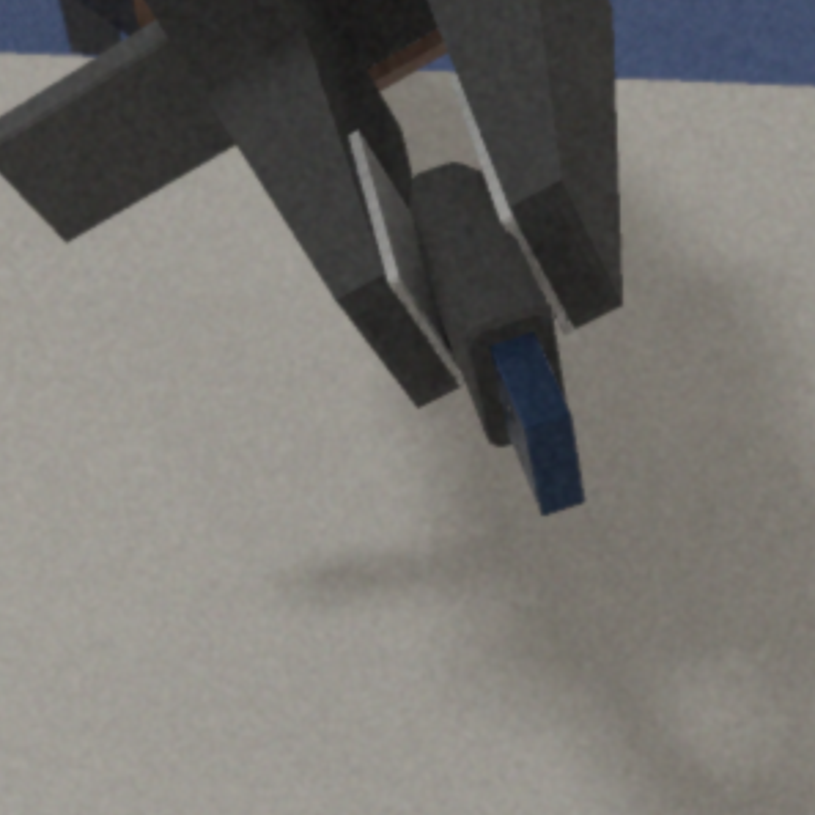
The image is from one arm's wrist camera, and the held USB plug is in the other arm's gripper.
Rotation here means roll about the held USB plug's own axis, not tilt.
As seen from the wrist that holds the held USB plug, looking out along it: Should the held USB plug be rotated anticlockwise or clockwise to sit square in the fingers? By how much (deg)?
Clockwise, 15°
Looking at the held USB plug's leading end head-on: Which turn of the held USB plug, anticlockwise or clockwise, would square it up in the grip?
Anticlockwise
